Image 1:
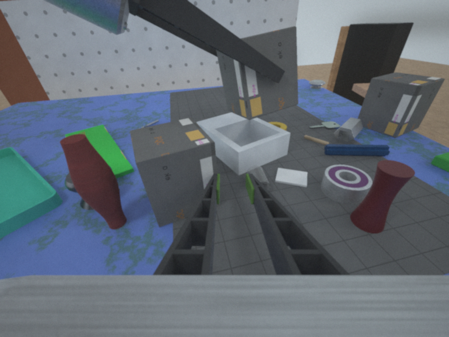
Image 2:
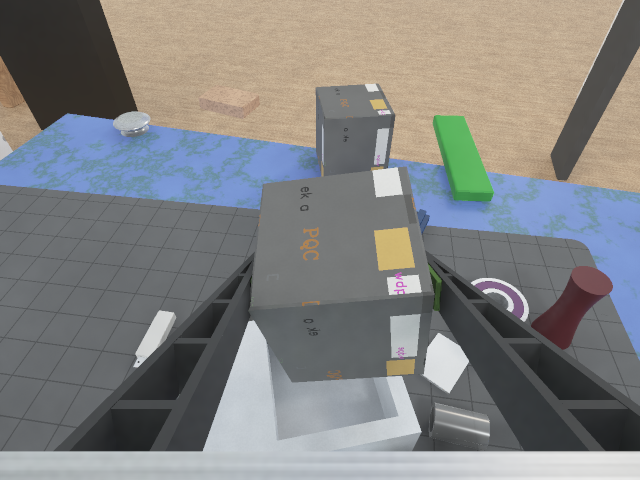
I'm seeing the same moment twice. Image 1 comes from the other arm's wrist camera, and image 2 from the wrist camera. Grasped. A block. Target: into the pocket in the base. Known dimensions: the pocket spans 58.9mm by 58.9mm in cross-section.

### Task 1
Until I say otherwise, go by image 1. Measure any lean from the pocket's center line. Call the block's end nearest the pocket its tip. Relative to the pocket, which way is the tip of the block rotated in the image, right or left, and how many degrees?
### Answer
Right, 10 degrees
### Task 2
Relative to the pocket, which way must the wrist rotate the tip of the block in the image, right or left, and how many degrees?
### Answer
Left, 10 degrees
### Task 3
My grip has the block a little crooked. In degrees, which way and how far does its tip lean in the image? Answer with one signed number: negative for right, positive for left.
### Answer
-10°
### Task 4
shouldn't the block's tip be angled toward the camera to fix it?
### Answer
no
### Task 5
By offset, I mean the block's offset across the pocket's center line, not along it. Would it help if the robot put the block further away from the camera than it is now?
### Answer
Yes
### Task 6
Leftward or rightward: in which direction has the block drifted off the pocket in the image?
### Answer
Rightward
